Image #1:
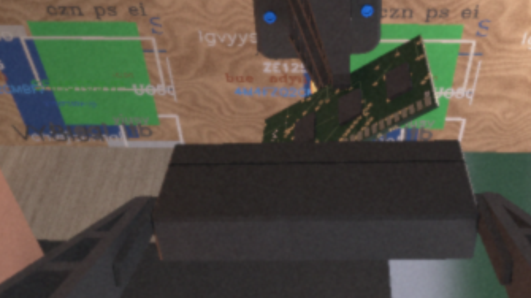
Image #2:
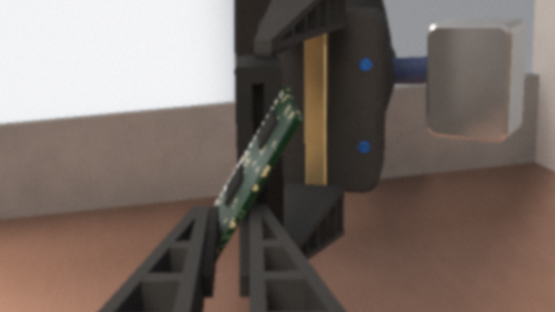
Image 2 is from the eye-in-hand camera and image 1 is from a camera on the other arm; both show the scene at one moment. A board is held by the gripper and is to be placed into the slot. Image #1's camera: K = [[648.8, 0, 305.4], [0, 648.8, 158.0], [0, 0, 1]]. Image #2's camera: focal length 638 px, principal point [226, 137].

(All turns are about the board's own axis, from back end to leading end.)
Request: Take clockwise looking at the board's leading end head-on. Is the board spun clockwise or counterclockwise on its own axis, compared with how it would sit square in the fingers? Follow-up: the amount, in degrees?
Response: 31° counterclockwise

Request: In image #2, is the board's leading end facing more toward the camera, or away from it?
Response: Away

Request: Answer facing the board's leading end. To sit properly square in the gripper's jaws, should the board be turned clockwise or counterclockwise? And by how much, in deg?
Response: 31° clockwise

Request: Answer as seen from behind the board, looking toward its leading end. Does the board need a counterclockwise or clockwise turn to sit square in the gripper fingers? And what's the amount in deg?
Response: 31° counterclockwise

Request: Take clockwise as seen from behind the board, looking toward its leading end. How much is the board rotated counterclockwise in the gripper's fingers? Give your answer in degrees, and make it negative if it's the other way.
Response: -31
